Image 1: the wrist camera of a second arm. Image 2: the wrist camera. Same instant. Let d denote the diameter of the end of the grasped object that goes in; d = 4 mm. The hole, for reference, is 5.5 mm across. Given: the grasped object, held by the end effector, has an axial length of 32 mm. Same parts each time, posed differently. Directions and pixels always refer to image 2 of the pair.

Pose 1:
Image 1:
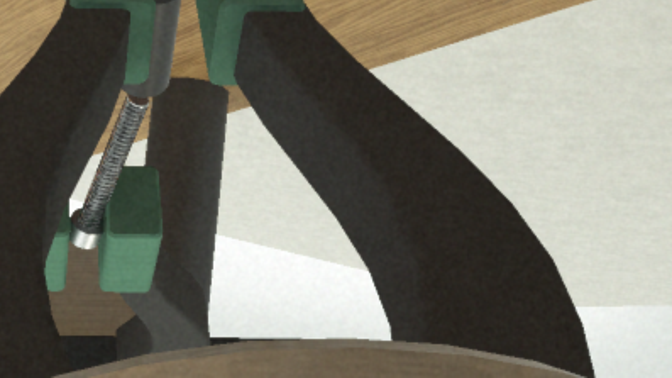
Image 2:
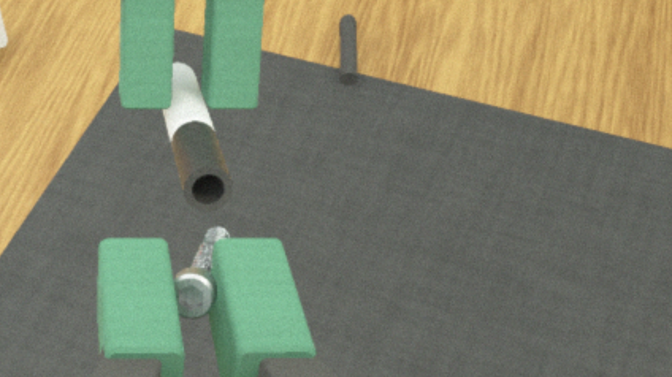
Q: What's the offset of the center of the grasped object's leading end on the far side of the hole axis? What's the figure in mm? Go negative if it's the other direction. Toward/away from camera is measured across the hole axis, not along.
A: 4
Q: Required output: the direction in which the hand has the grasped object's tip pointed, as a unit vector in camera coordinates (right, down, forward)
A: [0.22, -0.25, 0.94]

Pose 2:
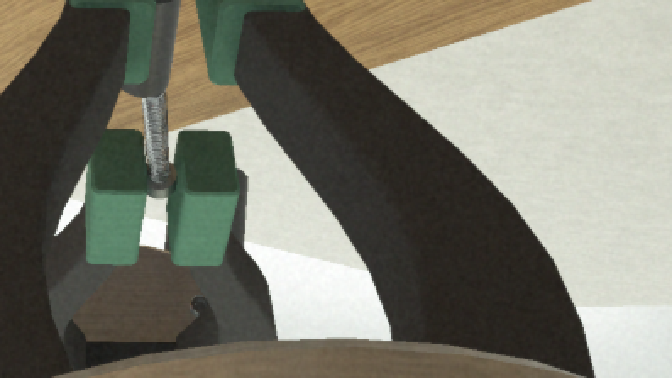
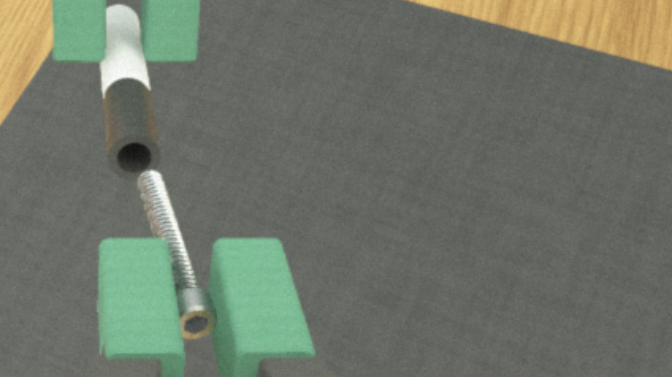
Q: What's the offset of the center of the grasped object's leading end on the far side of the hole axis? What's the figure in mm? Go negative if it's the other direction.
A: 2
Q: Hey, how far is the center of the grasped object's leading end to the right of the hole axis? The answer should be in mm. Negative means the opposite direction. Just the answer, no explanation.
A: 2
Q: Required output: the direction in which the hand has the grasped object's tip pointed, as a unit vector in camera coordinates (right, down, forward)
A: [-0.15, -0.65, 0.74]

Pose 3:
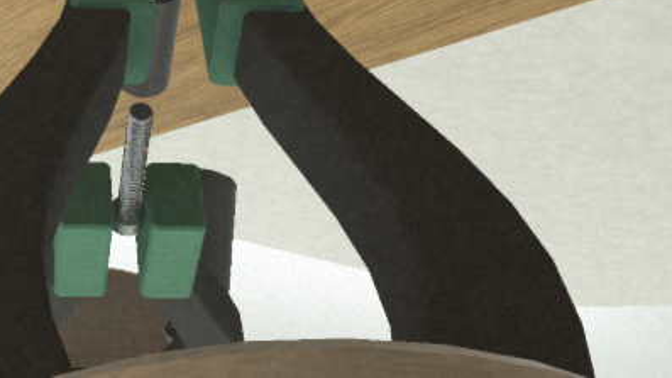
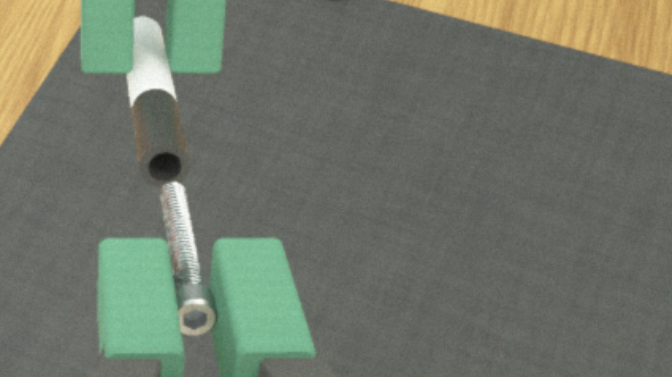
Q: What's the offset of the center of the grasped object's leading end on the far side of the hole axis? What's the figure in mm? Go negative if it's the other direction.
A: 0
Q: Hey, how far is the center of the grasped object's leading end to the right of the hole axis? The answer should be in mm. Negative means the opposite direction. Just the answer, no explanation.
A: 1
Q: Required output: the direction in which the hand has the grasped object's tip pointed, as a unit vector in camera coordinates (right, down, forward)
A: [-0.03, -0.57, 0.82]

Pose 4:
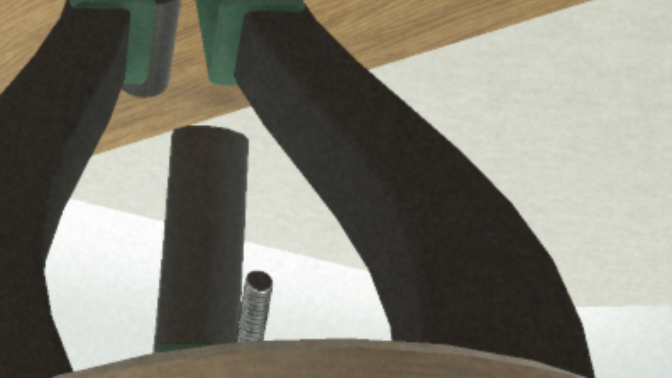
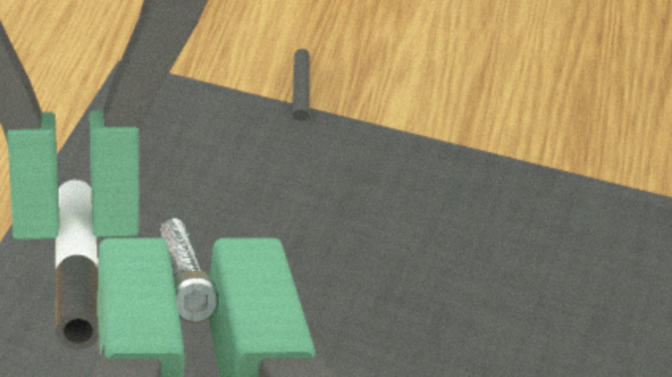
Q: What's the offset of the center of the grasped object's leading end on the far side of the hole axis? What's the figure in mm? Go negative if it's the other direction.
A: -26
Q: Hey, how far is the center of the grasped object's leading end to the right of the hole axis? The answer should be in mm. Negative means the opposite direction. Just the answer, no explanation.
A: 18
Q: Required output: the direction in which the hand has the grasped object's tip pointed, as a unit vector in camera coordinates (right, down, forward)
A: [-0.02, -0.31, 0.95]

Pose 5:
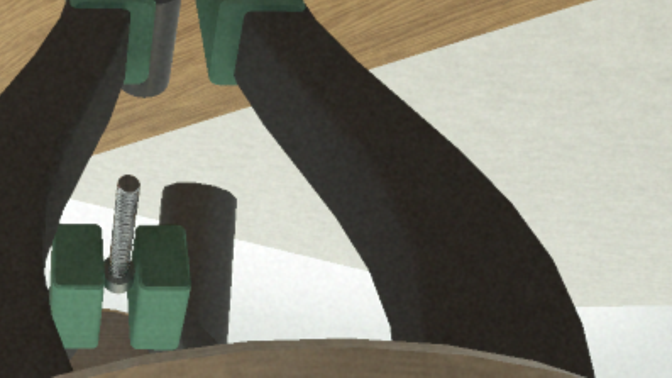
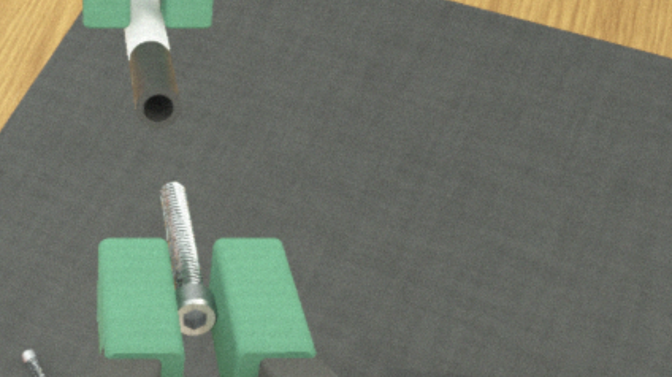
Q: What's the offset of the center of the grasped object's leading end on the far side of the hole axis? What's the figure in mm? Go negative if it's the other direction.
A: 0
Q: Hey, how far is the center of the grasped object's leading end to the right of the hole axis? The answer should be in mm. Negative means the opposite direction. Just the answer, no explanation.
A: 0
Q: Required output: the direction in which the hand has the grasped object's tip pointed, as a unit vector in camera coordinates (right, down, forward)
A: [-0.03, -0.57, 0.82]

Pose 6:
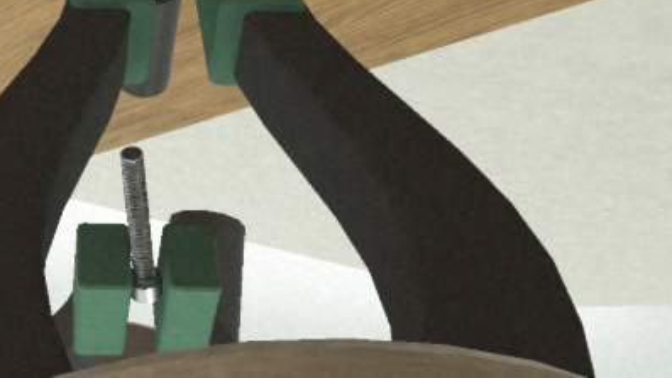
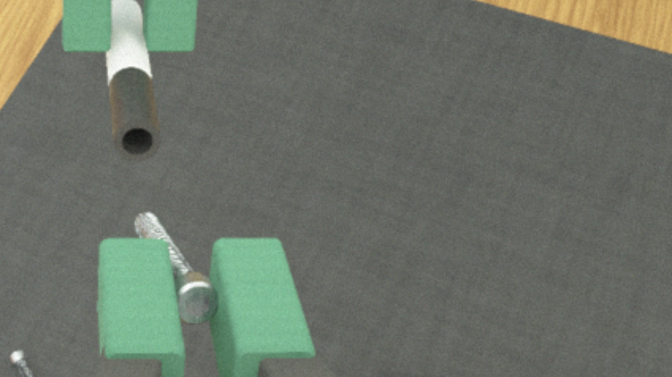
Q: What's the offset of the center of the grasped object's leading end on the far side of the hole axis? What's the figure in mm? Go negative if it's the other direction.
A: 2
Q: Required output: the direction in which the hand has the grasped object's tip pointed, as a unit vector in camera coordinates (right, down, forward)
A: [-0.17, -0.35, 0.92]
